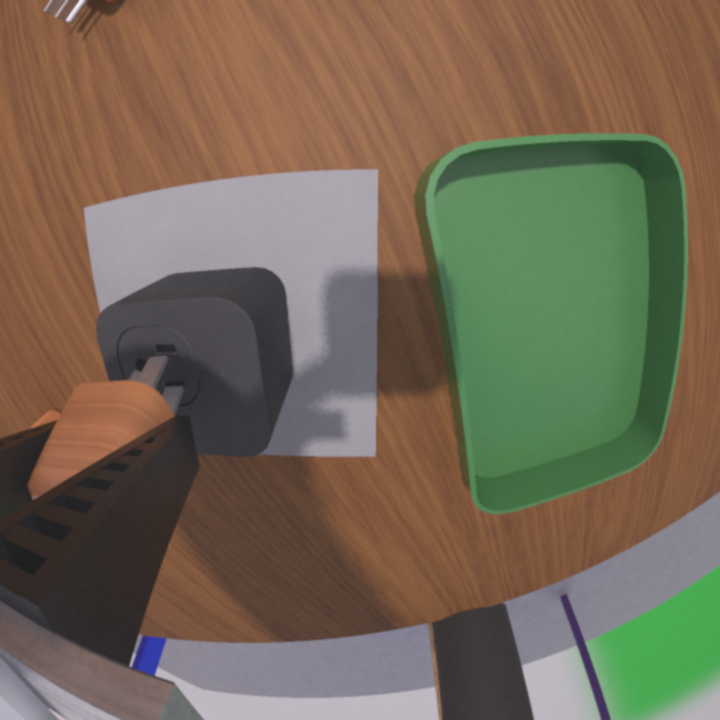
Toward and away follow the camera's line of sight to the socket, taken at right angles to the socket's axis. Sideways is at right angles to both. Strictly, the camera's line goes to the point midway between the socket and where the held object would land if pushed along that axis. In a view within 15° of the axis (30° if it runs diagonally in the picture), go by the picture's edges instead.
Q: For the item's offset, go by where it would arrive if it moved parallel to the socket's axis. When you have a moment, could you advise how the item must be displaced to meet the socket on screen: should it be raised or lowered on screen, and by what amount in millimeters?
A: Raised, 1 mm
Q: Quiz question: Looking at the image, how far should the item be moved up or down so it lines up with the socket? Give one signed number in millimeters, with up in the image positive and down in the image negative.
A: +1 mm
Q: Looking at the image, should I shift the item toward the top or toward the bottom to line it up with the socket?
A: Shift it toward the top of the image.
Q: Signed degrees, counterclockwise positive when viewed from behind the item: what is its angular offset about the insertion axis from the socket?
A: +3
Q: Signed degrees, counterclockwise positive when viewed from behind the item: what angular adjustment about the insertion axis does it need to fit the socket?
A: -3
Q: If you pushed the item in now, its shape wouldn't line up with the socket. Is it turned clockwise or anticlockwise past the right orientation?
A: It's turned anticlockwise past it.
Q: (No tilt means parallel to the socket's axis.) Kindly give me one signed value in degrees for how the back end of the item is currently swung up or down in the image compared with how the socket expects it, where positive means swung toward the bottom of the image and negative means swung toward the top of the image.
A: +16°
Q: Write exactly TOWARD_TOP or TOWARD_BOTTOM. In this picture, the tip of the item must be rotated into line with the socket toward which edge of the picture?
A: TOWARD_BOTTOM
